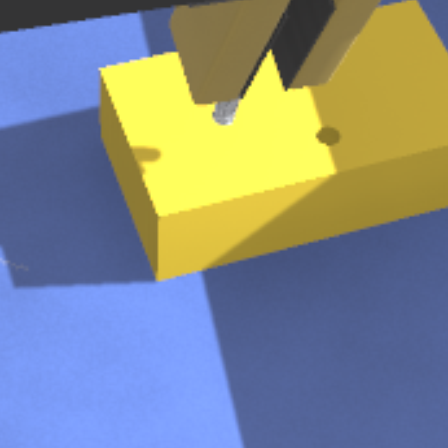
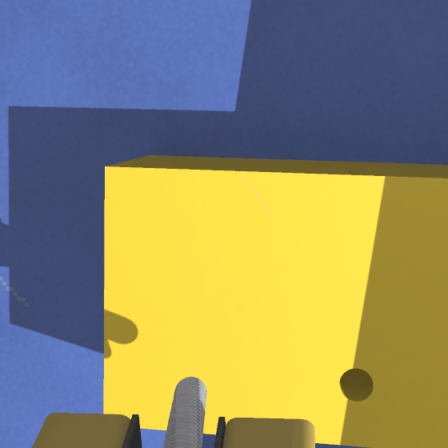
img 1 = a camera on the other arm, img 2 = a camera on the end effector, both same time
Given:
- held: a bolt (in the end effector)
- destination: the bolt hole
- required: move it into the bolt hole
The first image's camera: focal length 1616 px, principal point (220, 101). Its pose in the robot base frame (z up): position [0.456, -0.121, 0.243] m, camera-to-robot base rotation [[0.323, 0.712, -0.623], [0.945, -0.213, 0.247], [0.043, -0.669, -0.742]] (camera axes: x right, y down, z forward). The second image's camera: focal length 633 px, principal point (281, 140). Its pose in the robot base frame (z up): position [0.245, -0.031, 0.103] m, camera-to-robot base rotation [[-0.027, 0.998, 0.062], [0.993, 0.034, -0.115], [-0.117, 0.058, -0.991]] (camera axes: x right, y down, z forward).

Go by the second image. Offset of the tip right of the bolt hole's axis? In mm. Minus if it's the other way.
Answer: -20.1

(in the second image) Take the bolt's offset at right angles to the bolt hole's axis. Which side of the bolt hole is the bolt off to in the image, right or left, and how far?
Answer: Left, 20.1 mm

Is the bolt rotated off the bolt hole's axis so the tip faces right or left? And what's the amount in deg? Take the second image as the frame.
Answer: 10.8° left

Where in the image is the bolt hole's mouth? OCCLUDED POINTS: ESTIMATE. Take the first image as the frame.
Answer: (328, 136)

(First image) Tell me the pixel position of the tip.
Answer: (222, 118)

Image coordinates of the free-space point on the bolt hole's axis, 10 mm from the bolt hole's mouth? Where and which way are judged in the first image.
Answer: (333, 99)

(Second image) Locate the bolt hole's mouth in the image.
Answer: (356, 384)

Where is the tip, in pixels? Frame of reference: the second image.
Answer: (190, 391)

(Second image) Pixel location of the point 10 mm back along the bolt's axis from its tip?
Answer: (184, 434)

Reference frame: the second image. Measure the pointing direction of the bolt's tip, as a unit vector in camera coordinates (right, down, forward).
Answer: [-0.08, -0.07, 0.99]

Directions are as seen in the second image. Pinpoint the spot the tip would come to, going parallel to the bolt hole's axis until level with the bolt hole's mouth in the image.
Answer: (208, 360)

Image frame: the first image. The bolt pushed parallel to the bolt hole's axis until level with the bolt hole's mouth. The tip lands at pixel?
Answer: (220, 153)

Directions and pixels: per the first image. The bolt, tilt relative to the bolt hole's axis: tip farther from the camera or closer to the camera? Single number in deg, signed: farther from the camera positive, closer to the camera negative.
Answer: -4.6

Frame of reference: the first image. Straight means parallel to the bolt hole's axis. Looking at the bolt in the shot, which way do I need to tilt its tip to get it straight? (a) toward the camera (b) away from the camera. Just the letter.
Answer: b

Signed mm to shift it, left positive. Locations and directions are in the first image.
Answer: -19.2 mm
